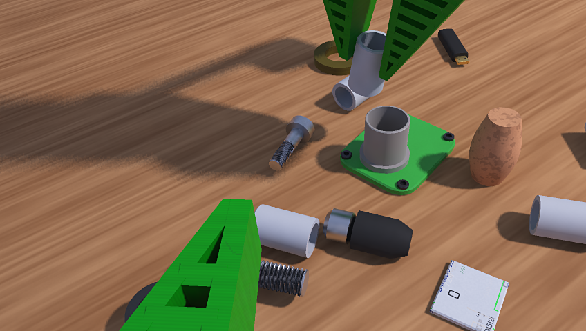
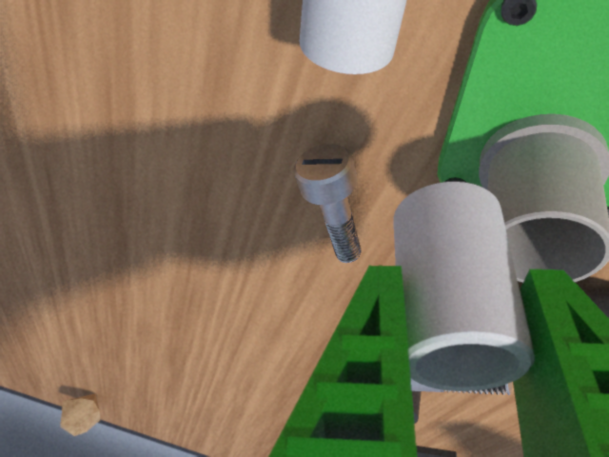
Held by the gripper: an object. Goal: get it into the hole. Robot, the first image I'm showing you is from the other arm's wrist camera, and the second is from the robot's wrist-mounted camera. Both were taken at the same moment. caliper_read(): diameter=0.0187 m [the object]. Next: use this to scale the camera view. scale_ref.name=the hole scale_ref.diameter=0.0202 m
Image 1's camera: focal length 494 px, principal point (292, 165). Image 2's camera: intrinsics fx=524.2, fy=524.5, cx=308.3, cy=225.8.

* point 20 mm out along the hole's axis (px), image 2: (552, 343)
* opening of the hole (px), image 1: (387, 118)

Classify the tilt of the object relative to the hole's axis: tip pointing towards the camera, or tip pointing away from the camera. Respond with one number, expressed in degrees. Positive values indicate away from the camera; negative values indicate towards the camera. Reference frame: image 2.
-2.7

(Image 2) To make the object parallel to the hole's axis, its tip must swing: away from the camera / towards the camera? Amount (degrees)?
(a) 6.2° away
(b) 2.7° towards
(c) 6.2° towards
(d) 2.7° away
d

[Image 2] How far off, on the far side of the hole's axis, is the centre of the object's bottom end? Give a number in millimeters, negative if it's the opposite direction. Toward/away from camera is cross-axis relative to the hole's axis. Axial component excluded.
-16.1

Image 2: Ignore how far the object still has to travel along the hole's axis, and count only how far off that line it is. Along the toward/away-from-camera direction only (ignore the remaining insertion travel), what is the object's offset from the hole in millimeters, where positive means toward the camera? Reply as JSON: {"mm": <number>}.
{"mm": 16.1}
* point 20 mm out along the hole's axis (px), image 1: (390, 86)
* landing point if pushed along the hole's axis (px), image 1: (364, 93)
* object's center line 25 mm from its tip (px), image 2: (463, 346)
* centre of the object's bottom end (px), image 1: (365, 84)
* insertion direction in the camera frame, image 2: [0.23, -0.75, 0.62]

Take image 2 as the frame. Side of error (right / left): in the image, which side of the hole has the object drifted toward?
Left
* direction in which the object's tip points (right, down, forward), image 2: [0.06, -0.77, 0.64]
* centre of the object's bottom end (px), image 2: (446, 218)
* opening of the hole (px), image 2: (546, 252)
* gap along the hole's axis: 5.9 mm
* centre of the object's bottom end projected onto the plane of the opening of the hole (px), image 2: (448, 195)
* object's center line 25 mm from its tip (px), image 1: (374, 46)

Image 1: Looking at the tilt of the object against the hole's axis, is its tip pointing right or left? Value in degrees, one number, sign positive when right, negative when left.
-8.4

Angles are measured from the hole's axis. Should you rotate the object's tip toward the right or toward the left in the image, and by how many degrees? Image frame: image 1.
Toward the right, 8.4°
